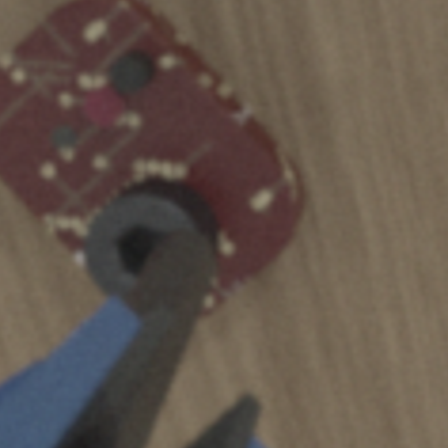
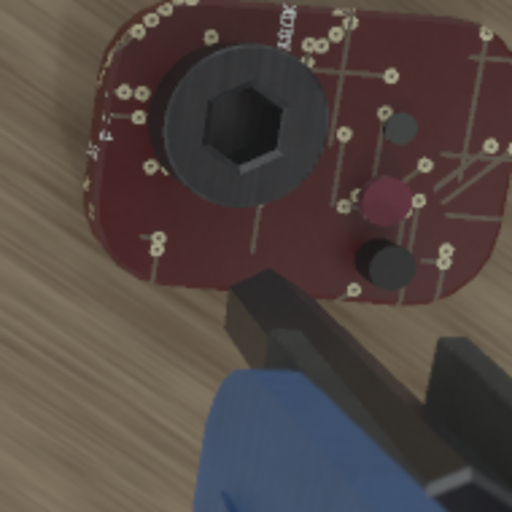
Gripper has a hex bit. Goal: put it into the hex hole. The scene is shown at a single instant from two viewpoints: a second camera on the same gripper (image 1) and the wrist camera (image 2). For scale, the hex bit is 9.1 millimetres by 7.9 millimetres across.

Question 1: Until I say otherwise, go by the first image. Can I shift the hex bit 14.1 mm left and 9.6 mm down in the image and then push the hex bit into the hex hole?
No. Swing the hex bit's tail end 3° left and 3° up in the image, pivoting on its tip. Turn it 2° clockwise, as seen from its tail end. Then make that move, and guide it straight in.
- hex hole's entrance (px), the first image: (143, 256)
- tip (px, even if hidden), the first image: (187, 257)
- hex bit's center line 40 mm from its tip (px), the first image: (118, 400)
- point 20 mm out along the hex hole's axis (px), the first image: (107, 301)
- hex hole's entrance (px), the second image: (246, 127)
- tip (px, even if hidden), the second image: (263, 309)
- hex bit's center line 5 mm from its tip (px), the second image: (271, 318)
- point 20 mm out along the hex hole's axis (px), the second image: (288, 142)
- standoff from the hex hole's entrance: 28.1 mm
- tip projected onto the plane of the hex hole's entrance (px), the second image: (210, 263)
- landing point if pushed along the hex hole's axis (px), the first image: (228, 199)
